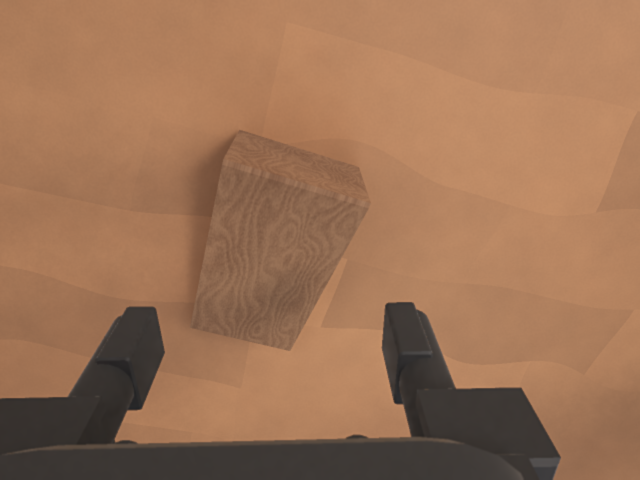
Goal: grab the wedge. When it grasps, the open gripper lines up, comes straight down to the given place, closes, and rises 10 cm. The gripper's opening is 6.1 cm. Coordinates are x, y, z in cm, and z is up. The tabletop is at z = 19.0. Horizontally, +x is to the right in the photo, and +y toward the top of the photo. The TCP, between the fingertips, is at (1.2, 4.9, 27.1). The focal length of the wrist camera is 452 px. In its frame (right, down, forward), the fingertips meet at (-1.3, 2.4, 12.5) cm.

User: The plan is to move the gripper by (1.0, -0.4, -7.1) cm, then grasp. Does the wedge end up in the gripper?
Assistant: No

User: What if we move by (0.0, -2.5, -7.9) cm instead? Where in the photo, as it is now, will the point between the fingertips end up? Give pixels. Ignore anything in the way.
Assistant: (286, 263)

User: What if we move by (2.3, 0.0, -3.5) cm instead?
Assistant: (346, 263)
